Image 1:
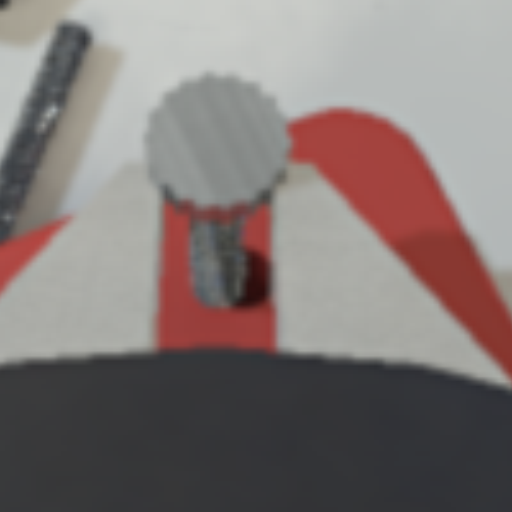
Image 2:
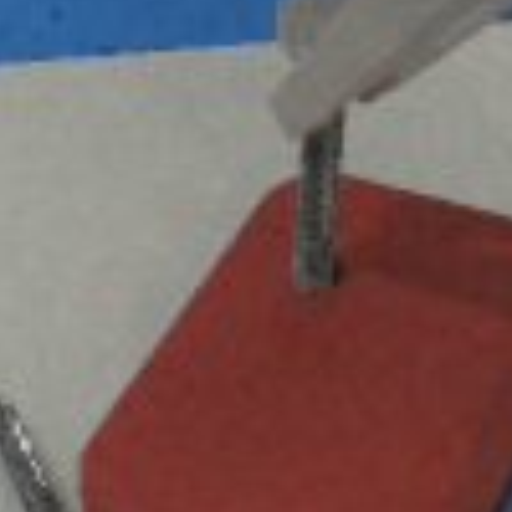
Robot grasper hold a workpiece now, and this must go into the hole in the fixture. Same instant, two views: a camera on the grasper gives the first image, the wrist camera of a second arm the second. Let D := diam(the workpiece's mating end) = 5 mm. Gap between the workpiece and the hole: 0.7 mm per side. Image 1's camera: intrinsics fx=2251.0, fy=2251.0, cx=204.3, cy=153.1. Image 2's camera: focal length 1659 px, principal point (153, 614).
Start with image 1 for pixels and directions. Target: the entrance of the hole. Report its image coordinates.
(242, 278)
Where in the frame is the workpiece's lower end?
(216, 285)
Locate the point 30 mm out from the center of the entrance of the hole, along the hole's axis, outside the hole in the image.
(246, 161)
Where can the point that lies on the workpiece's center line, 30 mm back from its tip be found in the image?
(217, 169)
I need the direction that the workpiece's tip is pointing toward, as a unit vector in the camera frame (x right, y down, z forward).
[0.00, 0.38, 0.93]
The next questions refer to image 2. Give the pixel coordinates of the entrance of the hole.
(320, 272)
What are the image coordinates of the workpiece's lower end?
(310, 282)
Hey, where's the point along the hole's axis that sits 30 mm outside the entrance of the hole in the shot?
(339, 55)
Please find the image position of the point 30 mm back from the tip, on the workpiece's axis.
(328, 64)
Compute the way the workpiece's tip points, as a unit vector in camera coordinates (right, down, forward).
[0.01, 0.65, 0.76]
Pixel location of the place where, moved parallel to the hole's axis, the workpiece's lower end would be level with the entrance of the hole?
(310, 283)
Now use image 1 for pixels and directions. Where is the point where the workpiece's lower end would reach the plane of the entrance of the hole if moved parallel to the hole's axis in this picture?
(216, 286)
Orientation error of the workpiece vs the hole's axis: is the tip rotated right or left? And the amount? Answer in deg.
0 degrees
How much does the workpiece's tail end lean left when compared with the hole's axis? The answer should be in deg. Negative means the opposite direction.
0
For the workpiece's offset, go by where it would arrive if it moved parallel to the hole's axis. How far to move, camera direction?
1 mm away from the camera.
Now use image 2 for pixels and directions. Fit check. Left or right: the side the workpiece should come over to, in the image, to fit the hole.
Right
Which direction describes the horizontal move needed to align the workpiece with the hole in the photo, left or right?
Right
